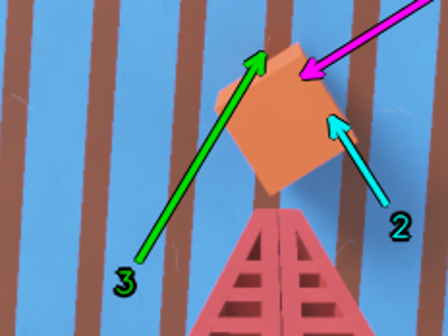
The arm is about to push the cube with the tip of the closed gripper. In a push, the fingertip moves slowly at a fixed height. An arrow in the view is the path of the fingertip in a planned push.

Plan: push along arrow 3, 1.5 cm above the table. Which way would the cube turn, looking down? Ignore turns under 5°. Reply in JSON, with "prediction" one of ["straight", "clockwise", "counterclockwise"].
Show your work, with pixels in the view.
The push goes from (138, 260) to (262, 55).
In the view, it goes mostly up.
The center of mass is at (284, 115).
The push's line passes left of the center of mass.
Pushing up, left of the center of mass, turns it clockwise.
Answer: {"prediction": "clockwise"}
